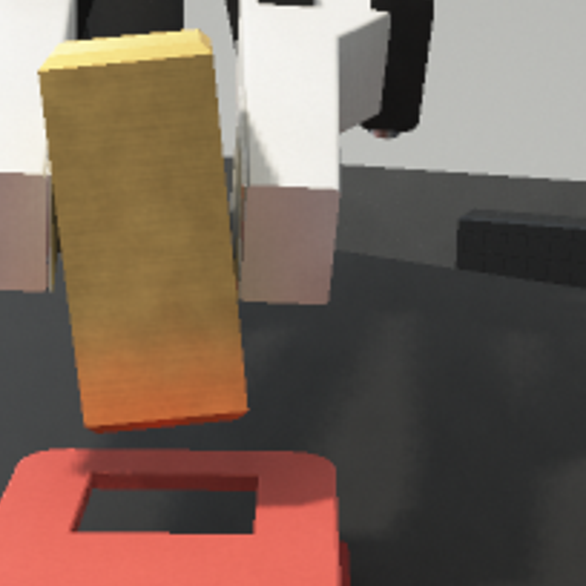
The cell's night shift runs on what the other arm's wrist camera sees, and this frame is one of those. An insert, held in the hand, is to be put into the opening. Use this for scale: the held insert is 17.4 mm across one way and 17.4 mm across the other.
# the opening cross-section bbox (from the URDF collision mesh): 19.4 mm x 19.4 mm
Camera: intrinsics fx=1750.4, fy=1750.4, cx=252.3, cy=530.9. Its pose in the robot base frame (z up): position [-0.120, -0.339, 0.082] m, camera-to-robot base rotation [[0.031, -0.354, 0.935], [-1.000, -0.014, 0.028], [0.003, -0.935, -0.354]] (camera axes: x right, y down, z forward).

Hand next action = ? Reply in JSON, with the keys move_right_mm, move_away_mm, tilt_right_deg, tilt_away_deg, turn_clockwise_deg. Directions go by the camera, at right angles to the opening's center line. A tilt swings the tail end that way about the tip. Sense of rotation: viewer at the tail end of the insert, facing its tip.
{"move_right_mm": -0.1, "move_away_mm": -3.6, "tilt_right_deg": 5, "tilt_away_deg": 0, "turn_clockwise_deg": 4}

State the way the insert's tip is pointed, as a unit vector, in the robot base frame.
[0.00, -0.10, -1.00]

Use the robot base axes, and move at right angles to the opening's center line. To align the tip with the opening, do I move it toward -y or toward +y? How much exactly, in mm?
-y, 0.2 mm

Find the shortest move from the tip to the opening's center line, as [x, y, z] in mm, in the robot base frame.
[-3.6, -0.2, 0.0]

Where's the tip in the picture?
(168, 406)

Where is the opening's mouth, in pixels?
(168, 501)

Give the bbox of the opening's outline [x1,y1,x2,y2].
[70, 472, 258, 533]

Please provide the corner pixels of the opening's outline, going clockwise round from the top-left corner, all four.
(92, 472), (258, 474), (253, 533), (70, 531)

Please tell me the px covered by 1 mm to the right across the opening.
9.0

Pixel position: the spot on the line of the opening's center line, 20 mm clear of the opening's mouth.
(166, 325)

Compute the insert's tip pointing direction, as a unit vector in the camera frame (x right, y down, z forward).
[0.09, 0.93, 0.35]

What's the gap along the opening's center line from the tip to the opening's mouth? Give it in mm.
9.9 mm

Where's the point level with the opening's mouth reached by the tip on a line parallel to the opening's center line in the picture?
(169, 490)
